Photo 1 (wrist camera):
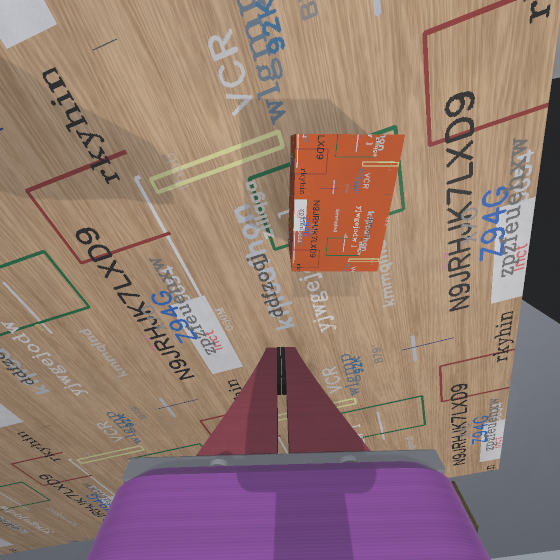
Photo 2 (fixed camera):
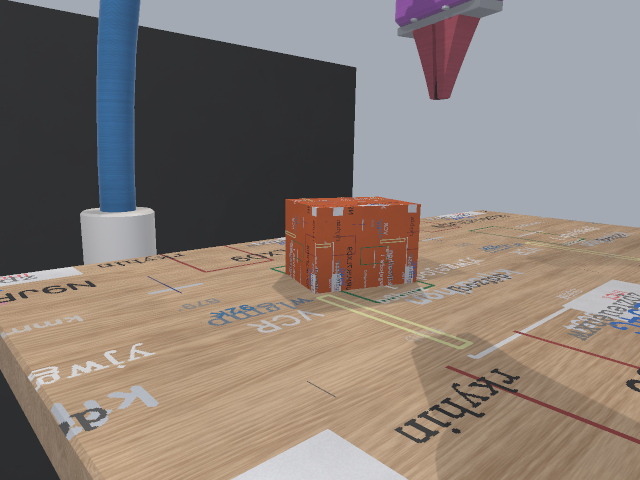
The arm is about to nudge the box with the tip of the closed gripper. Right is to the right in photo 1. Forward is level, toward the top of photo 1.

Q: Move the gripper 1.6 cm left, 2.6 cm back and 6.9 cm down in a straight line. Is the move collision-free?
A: Yes
